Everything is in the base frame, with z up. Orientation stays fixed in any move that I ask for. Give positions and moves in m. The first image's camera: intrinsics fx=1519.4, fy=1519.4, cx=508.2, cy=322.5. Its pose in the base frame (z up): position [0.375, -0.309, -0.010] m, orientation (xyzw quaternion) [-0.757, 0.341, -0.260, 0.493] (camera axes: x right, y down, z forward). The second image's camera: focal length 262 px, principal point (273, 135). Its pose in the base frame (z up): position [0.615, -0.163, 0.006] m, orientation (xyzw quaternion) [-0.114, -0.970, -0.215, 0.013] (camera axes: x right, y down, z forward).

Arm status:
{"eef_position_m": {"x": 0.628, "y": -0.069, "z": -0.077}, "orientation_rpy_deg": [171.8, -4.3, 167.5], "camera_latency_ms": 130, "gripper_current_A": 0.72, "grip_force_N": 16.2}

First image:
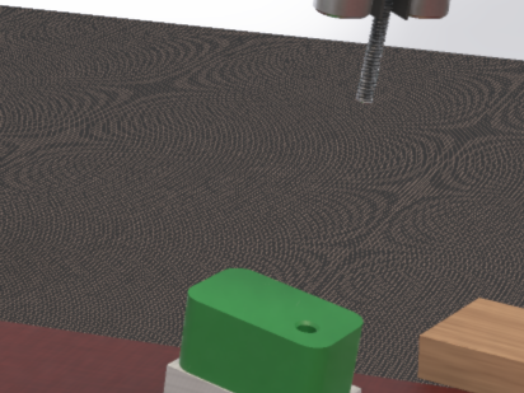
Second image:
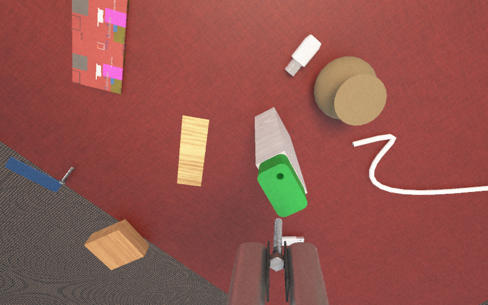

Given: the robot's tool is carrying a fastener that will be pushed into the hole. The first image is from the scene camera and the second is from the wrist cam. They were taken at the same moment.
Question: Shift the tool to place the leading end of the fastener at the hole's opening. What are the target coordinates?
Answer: {"x": 0.624, "y": -0.054, "z": -0.138}
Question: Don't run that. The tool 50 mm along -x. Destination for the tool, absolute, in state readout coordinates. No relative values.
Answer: {"x": 0.578, "y": -0.069, "z": -0.077}
